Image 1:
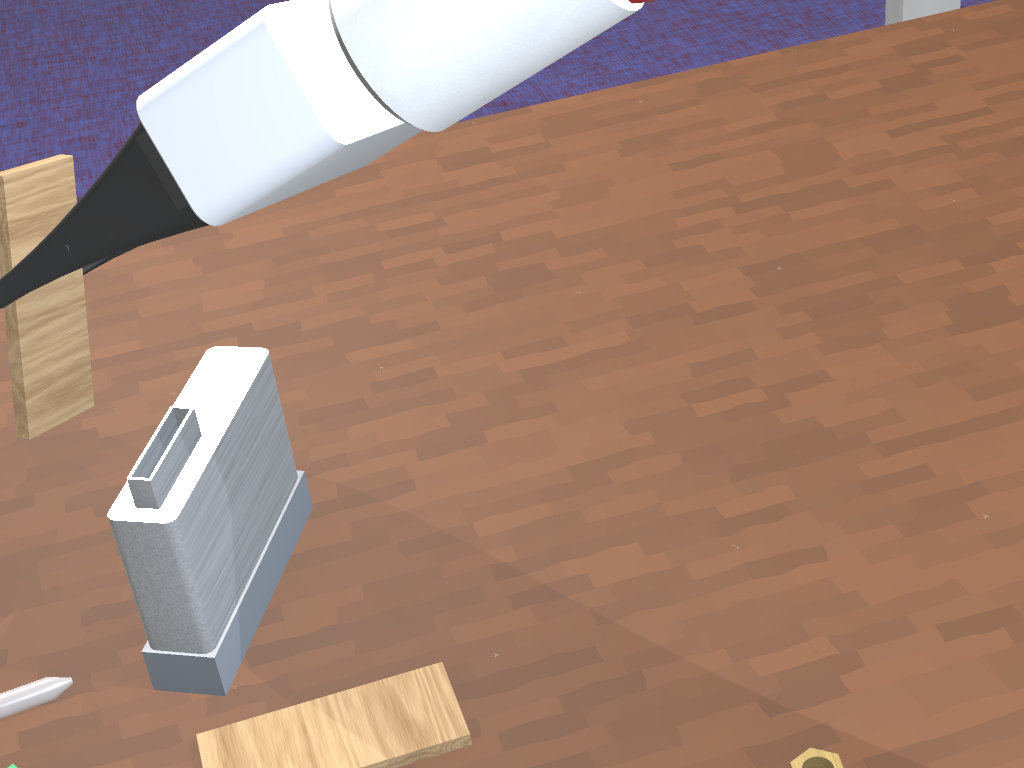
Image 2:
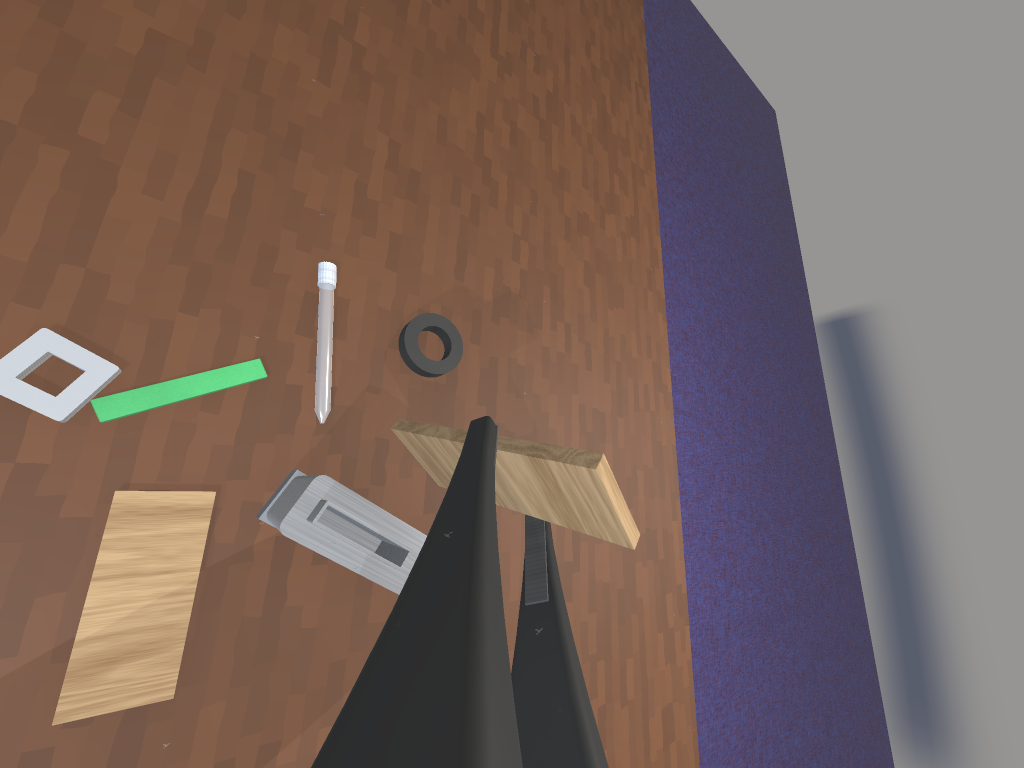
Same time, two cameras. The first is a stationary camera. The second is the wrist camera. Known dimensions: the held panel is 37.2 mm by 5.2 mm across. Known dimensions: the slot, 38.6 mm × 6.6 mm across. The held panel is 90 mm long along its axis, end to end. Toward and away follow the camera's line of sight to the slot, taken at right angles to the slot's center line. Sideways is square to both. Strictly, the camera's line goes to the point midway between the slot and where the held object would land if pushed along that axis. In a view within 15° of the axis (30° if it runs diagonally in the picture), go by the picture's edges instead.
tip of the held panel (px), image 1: (56, 421)
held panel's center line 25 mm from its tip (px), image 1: (50, 353)
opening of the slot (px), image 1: (161, 442)

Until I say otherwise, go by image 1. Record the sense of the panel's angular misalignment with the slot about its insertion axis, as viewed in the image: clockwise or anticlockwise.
clockwise

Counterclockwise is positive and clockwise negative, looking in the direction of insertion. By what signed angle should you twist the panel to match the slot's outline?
+8°
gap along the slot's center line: 8 mm
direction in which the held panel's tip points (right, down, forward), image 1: [0.00, 0.95, 0.32]

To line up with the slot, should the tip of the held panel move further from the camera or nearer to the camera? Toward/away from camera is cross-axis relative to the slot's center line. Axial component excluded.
nearer

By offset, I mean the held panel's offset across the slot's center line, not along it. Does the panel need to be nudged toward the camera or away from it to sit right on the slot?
Toward it

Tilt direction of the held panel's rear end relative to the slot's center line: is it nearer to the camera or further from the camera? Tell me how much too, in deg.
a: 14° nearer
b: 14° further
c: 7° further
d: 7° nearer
b

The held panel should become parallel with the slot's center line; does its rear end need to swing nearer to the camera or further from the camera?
nearer
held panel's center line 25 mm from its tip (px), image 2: (459, 464)
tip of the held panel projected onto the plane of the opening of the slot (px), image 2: (412, 455)
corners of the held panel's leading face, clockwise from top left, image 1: (16, 438), (82, 404), (94, 406), (29, 440)

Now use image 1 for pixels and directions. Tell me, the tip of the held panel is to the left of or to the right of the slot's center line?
left

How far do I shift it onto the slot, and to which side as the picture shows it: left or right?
32 mm to the right
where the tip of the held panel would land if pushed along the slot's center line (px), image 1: (62, 439)
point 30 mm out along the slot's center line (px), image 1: (140, 371)
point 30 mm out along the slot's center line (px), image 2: (391, 548)
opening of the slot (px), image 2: (365, 537)
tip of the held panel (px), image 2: (420, 454)
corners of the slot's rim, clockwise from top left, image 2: (328, 505), (409, 551), (400, 567), (316, 521)
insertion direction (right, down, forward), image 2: [-0.58, 0.19, 0.79]

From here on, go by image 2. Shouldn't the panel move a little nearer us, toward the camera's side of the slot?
Yes
